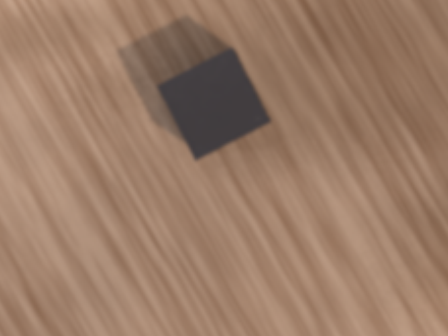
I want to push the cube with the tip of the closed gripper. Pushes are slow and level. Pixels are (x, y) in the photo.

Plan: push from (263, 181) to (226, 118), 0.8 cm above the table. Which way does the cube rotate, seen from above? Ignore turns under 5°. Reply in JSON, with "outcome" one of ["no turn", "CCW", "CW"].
{"outcome": "no turn"}
